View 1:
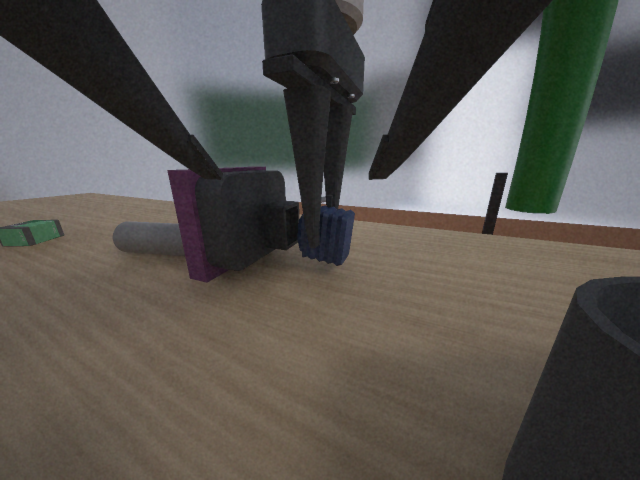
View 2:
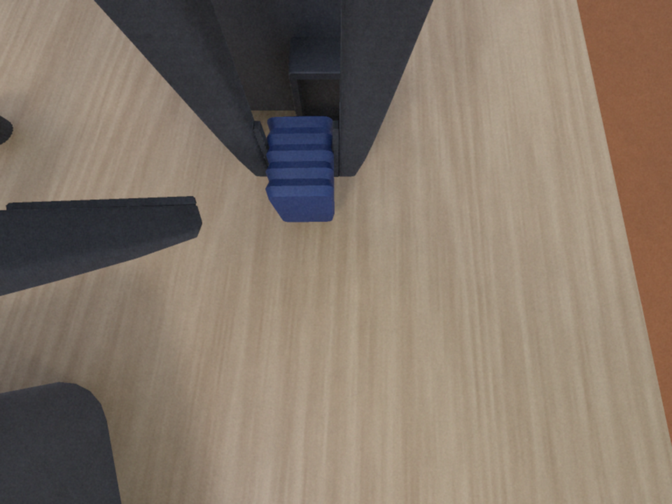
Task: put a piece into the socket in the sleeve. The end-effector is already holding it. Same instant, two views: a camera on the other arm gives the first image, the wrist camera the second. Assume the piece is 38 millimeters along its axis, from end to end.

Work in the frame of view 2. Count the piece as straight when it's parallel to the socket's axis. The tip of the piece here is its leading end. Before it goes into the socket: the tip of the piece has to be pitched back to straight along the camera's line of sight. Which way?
Away from the lens

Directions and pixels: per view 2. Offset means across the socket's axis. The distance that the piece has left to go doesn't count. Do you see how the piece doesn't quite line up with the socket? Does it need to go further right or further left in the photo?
It needs to go further right.
